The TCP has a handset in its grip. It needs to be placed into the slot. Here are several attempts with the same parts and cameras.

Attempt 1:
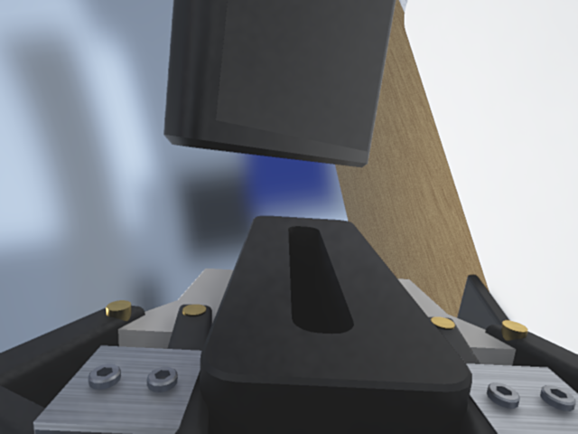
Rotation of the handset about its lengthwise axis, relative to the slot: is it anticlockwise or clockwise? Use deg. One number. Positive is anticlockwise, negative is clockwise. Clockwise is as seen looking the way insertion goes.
-38

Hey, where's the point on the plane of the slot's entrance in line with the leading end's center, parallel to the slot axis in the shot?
(287, 256)

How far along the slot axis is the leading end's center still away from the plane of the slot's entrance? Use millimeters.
25.0 mm

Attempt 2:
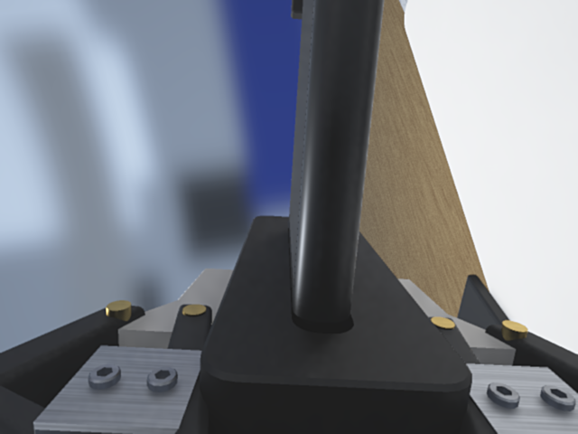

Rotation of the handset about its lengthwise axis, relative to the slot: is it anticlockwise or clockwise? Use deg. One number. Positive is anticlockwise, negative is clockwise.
0

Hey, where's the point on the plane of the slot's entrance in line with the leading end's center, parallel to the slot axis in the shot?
(308, 259)

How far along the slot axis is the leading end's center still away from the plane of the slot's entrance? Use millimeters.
0.2 mm

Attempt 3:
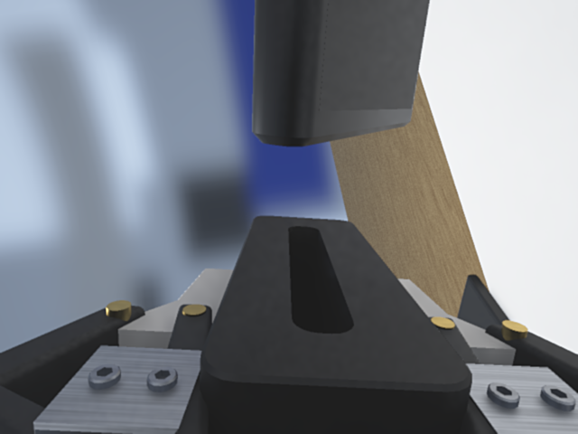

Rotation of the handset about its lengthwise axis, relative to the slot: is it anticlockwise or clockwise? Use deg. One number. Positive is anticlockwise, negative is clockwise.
-30

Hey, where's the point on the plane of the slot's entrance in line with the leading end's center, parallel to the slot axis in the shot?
(342, 270)

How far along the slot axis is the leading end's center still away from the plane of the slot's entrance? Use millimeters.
32.3 mm

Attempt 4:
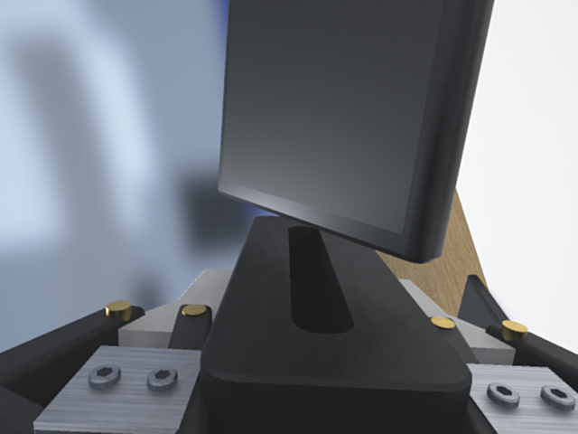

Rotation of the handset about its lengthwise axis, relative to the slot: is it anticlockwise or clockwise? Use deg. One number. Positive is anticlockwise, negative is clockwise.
41

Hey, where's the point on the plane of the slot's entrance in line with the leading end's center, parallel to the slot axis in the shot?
(299, 258)

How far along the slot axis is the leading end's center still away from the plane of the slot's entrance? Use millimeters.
10.5 mm

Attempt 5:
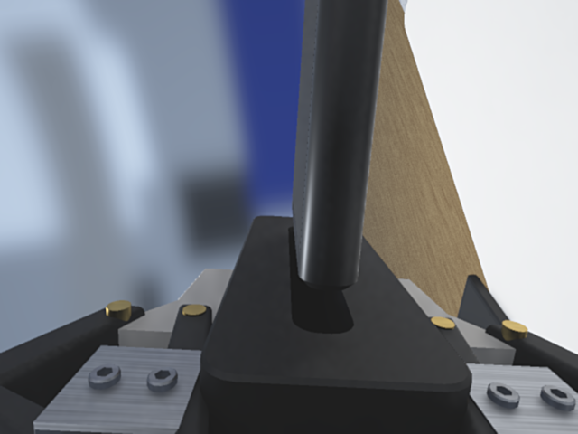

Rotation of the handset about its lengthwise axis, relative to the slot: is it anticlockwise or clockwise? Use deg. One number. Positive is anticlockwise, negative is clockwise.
0

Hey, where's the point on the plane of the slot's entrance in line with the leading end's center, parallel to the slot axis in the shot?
(311, 259)

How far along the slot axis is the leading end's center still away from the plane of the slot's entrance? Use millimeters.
6.3 mm

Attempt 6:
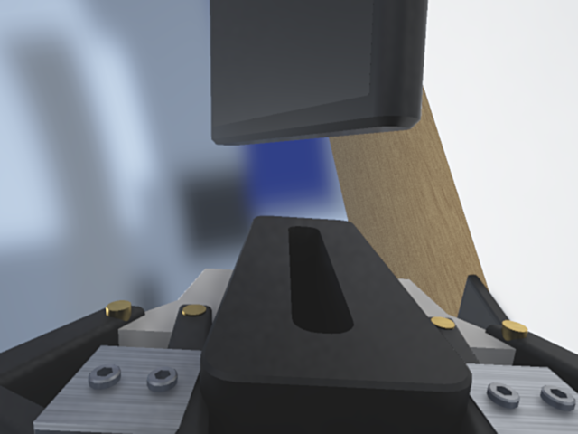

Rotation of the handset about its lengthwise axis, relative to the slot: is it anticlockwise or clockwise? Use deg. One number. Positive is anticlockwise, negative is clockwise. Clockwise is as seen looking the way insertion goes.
35

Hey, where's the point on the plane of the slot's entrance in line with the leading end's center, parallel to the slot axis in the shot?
(278, 257)

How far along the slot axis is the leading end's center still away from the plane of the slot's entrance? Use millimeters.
29.7 mm
